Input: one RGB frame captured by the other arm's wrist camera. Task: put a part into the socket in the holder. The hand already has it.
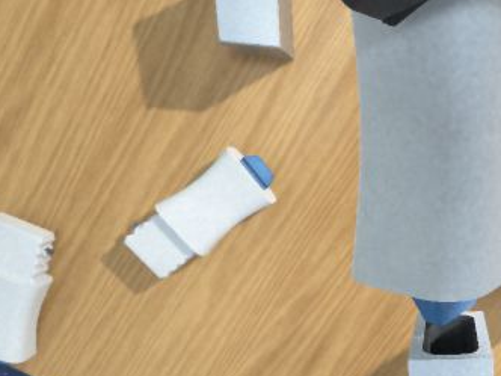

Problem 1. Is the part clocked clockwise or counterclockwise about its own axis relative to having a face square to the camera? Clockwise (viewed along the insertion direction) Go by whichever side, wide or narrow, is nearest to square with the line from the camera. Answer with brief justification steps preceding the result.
Across its tip, its midline runs from (440, 309) to (460, 314)
Square to the camera, that would run from (439, 311) to (461, 312)
So it's rolled about 29° clockwise
Final answer: Clockwise
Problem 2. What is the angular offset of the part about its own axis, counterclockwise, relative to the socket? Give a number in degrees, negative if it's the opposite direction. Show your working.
Across its tip, its midline runs from (440, 309) to (460, 314)
Matched to the socket, that would run from (439, 311) to (461, 311)
So it's rolled about 30° clockwise
Final answer: -30
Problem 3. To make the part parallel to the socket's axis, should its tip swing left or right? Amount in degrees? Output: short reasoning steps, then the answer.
Tip at (450, 311)
30 mm back along its center line: (456, 102)
If it were straight, that would be at (445, 103)
The difference has a component of 10.4 px right
At about 7.37 px/mm, that's 10.4 / 7.37 = 1.4 mm
Its back end leans asin(1.4 / 30) = 3° that way, so its tip points left
Final answer: Right, 3 deg
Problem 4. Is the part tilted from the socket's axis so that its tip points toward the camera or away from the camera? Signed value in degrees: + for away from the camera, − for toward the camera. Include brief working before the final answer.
If it were straight, the part would be seen about 74° from end-on
It's seen about 67° from end-on
Its back end leans 74 - 67 = 7° toward the camera, so its tip points away from the camera
Final answer: 7
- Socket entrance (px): (450, 332)
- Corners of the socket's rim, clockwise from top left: (430, 316), (470, 315), (475, 352), (425, 353)
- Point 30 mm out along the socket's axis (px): (445, 123)
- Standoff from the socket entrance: 2.7 mm
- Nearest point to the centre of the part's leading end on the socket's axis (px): (450, 316)
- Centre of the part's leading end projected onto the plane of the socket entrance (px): (450, 327)
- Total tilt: 7 deg
